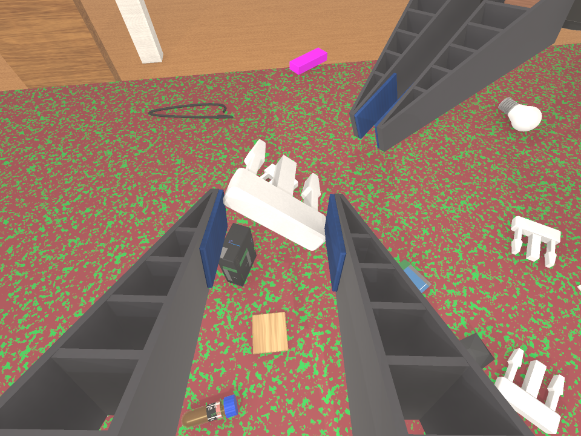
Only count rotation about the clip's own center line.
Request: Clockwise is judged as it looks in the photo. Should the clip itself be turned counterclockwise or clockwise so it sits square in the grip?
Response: Counterclockwise
